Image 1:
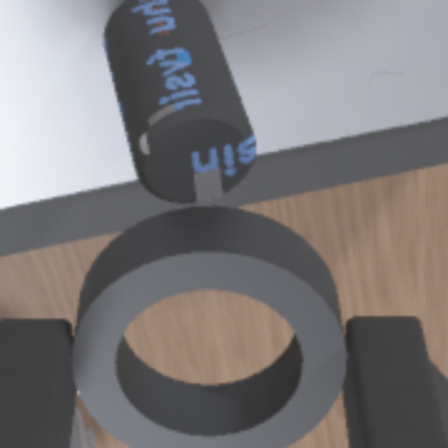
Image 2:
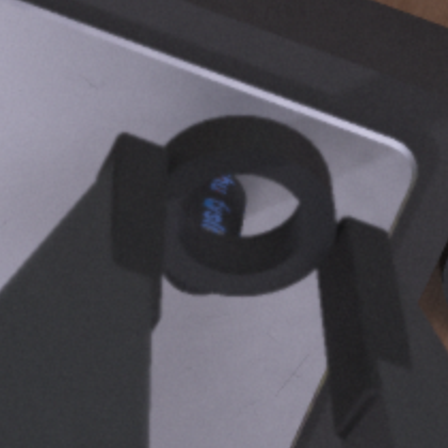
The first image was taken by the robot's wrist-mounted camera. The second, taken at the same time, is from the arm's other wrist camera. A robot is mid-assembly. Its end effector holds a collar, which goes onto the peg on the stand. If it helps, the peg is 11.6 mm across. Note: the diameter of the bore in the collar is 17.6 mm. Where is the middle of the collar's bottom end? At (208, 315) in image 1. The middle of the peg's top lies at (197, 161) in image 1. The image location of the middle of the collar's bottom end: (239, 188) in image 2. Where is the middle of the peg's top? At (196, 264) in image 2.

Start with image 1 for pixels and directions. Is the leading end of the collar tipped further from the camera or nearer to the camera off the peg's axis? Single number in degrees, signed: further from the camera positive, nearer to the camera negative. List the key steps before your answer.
Leading end at (208, 315)
10 mm back along its center line: (209, 380)
If it were straight, that would be at (229, 391)
The difference has a component of 13.6 px nearer to the camera
At about 6.89 px/mm, that's 13.6 / 6.89 = 2.0 mm
Its back end leans asin(2.0 / 10) = 12° that way, so its leading end points further from the camera
=> 12

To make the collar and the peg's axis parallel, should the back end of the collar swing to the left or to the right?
Right

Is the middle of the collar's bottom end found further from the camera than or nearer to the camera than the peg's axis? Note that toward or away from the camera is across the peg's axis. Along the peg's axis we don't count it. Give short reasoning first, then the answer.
Image 1: leading end at (208, 315), peg at (197, 161)
Image 2: leading end at (239, 188), peg at (196, 264)
Let g be the gap along the axis, d the offset away from image 1's camera, and s the offset to the right in image 1
s ≈ -3.1 mm
In image 1 it looks 14.8 mm out along the axis: 0.65 g + 0.76 d + 0.02 s = 14.8
In image 2 it looks -11.6 mm out along the axis: 0.5 g - 0.86 d - 0.02 s = -11.6
Solving: g = 4.2 mm, d = 16.0 mm
=> Further

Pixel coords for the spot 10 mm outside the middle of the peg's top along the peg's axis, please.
(219, 233)

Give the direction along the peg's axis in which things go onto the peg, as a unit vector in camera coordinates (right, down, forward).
[-0.16, -0.67, 0.72]

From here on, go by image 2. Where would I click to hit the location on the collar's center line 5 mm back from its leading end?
(239, 211)

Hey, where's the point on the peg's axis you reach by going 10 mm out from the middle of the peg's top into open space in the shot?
(187, 299)

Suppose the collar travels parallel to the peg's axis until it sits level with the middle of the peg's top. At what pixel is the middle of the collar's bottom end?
(241, 175)

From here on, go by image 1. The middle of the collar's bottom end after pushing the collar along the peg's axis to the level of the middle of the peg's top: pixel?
(200, 286)
